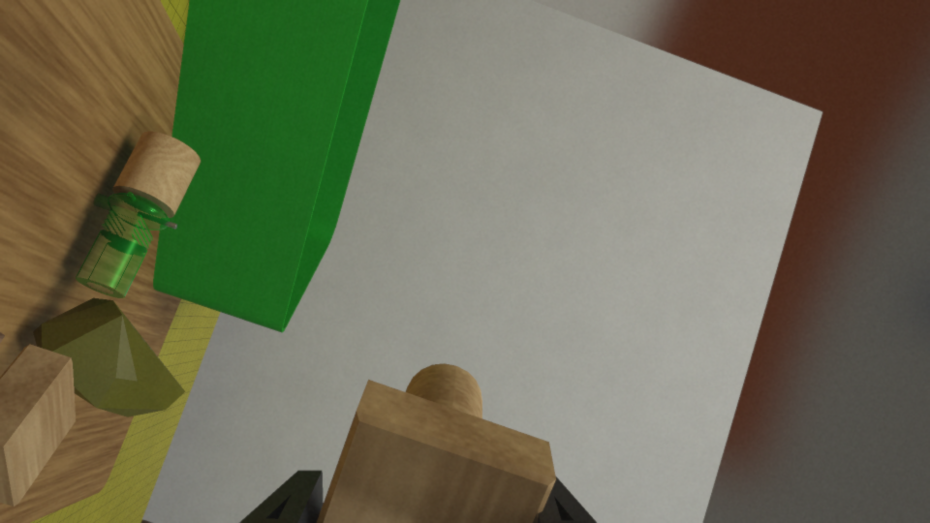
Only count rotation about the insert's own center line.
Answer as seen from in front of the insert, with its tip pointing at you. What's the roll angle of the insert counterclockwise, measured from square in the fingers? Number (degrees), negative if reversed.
19.2
